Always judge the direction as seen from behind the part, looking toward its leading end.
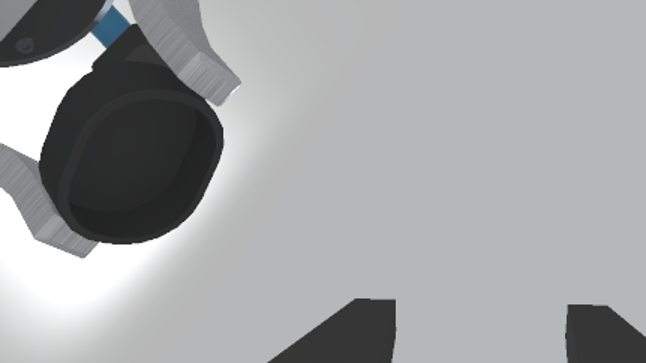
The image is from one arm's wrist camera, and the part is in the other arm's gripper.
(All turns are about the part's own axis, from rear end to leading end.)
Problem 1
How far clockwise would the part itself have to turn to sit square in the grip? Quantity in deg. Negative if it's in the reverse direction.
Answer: -19.9
